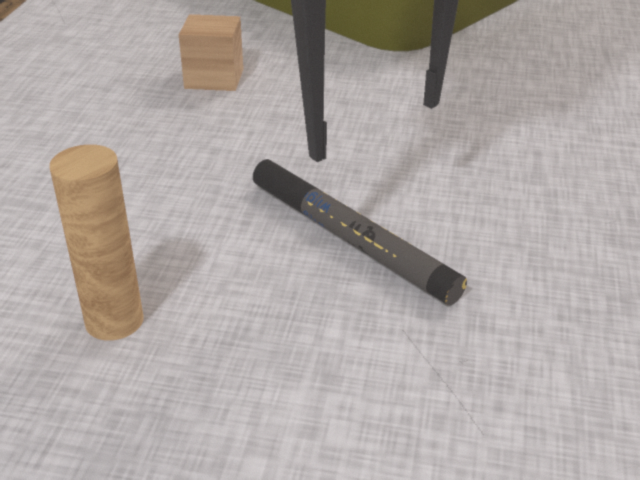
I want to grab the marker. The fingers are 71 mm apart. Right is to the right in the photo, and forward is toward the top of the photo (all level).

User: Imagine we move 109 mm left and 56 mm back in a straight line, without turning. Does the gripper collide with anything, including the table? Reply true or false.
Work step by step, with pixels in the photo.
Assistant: Path of the gripper's tip: (377, 131) to (134, 196)
Height above the table: 61 mm to 61 mm
After 85 mm, a finger hits the cylinder at (116, 156).
Answer: true
